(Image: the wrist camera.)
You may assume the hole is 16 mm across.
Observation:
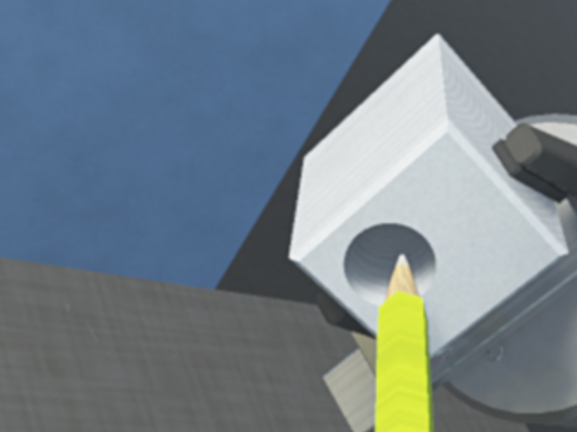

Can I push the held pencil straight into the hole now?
Yes. It's lined up and straight, so guide it straight in.
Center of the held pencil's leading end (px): x=402, y=257
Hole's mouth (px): x=389, y=265
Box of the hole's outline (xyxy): [343, 222, 436, 306]
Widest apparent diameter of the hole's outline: 93 px
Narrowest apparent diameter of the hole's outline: 83 px
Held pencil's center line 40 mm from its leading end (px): x=404, y=391
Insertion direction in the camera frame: [-0.01, -0.63, 0.78]
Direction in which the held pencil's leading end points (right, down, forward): [-0.01, -0.63, 0.78]
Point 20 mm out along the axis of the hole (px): x=389, y=326
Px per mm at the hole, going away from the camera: 5.3
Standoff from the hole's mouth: 2 mm
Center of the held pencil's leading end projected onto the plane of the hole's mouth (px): x=402, y=251
